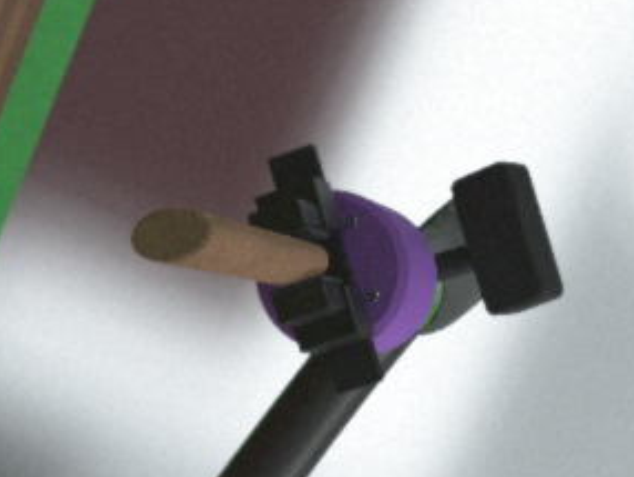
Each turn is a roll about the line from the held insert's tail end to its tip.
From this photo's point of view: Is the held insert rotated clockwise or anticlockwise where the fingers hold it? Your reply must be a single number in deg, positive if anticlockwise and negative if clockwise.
-8.3

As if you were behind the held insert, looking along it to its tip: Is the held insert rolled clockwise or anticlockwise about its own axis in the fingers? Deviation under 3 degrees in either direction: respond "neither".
anticlockwise

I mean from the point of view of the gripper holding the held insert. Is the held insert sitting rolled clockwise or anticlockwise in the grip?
anticlockwise

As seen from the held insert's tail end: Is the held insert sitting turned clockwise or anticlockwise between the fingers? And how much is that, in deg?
8.3 degrees anticlockwise
